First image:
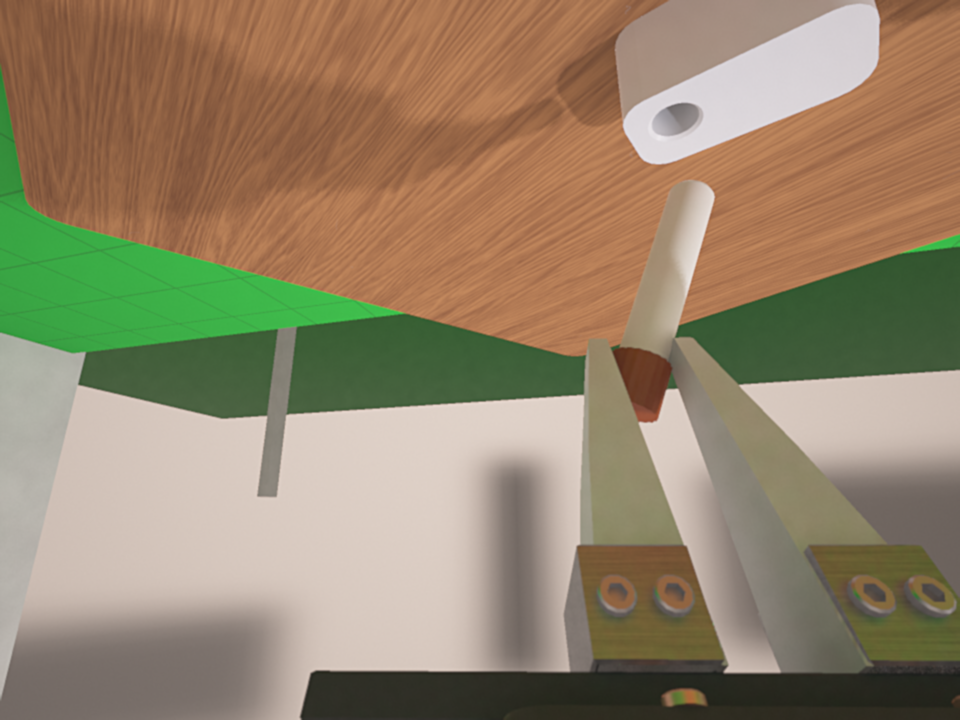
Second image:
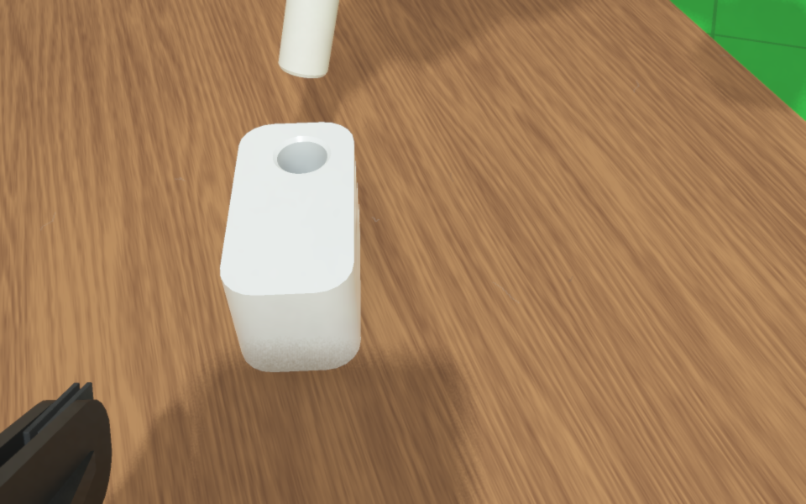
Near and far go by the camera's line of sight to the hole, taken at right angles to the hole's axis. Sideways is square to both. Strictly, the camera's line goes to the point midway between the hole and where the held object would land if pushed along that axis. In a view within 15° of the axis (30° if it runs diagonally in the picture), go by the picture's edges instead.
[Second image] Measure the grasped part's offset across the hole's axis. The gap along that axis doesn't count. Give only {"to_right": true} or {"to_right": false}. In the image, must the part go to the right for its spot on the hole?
{"to_right": false}

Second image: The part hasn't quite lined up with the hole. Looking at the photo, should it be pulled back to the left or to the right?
It should be pulled back to the left.

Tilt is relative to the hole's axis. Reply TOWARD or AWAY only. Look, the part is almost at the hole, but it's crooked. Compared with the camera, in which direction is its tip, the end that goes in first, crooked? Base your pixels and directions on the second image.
TOWARD

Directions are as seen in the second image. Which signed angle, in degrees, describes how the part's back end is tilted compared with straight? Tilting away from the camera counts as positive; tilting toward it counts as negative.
+15°

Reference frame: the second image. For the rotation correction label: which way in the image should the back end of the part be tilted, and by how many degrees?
Left, 15°

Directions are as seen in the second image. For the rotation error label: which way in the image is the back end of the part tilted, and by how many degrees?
Right, 15°

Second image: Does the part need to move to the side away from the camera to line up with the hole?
Yes
